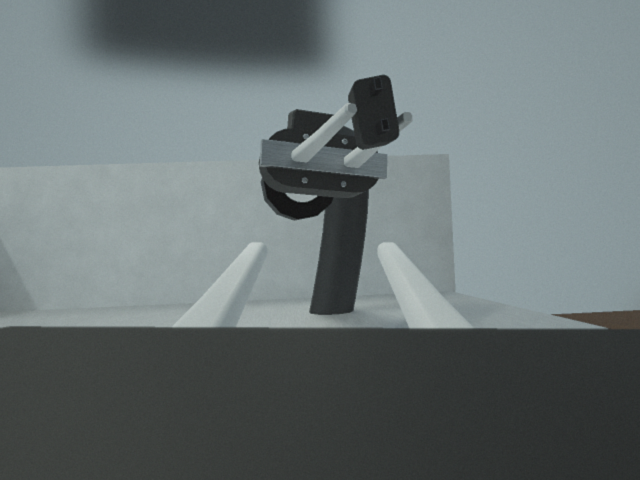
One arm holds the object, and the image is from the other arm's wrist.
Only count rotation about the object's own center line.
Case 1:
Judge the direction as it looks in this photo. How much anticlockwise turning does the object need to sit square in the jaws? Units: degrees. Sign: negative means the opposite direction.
-16
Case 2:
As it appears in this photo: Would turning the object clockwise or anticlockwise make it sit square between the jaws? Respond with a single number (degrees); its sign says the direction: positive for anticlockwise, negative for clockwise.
-16
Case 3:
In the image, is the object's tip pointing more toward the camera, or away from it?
Toward
